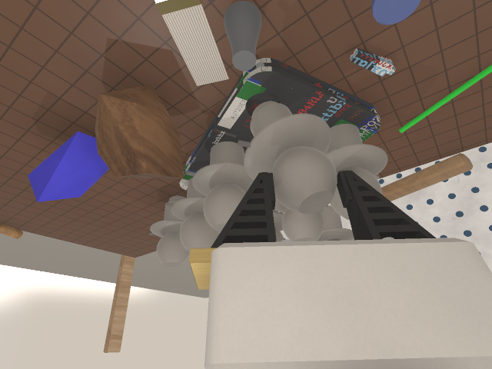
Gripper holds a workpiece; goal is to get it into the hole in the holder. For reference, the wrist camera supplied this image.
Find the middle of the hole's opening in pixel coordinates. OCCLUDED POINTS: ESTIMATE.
(263, 106)
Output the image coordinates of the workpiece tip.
(266, 114)
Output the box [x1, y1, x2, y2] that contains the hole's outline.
[245, 92, 281, 118]
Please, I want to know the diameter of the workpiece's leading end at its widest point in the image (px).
31 px
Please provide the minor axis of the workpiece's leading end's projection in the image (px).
23 px
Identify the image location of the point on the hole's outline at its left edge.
(245, 108)
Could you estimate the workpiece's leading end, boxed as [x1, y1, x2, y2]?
[251, 101, 280, 126]
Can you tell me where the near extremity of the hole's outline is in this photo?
(262, 92)
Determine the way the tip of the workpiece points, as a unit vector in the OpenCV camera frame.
[-0.29, -0.74, 0.61]
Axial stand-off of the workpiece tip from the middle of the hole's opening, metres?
0.0085 m
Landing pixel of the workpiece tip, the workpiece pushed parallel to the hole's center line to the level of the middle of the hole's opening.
(265, 104)
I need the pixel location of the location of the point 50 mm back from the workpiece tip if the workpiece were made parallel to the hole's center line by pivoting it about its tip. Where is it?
(272, 182)
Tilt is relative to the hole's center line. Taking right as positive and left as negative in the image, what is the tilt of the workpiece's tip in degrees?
-16°
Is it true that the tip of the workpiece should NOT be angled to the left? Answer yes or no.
yes
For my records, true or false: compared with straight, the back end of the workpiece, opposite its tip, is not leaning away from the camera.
True
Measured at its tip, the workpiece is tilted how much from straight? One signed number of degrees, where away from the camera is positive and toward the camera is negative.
+8°
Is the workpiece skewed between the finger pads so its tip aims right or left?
Left
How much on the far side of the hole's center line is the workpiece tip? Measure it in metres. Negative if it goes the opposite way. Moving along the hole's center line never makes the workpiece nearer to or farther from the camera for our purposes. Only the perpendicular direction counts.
-0.0014
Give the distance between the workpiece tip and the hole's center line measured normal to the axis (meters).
0.0022 m
